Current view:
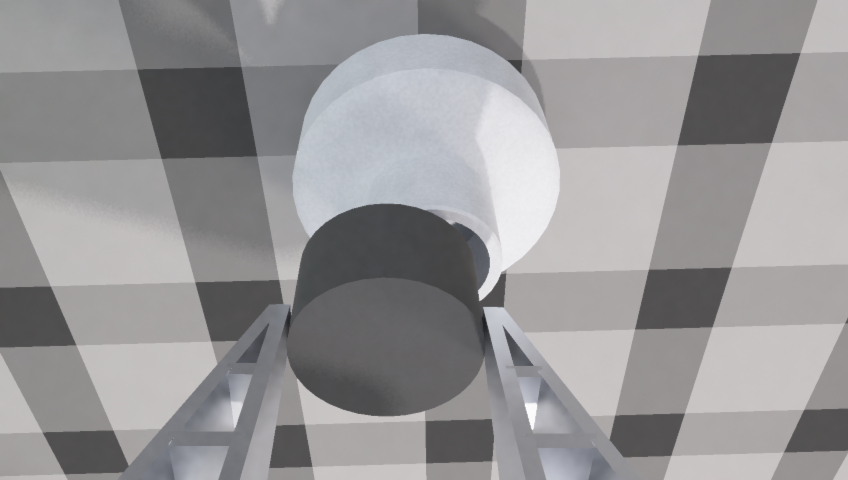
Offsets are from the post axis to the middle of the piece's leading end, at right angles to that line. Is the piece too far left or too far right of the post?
left
